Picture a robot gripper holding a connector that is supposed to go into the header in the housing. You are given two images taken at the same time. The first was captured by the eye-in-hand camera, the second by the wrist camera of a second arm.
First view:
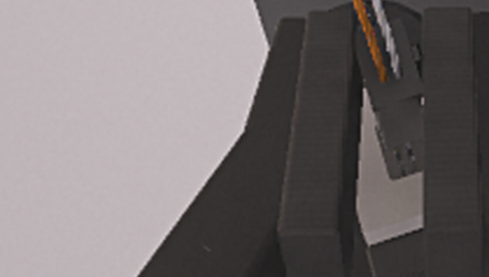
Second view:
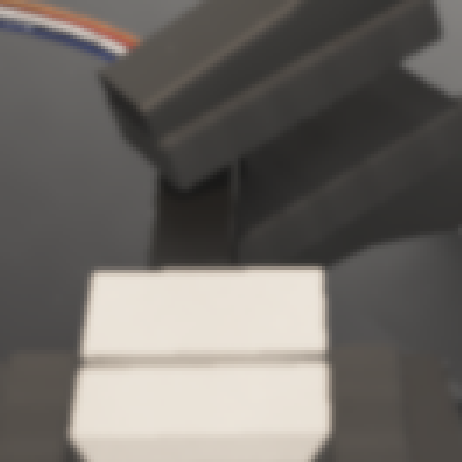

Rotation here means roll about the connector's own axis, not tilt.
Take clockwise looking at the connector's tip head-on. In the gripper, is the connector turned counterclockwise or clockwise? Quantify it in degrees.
clockwise, 16°
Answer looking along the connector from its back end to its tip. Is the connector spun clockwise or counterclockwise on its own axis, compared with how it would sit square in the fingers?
counterclockwise
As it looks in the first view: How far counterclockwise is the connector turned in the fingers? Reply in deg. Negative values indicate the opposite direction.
16
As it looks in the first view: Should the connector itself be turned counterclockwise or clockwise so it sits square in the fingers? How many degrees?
clockwise, 16°
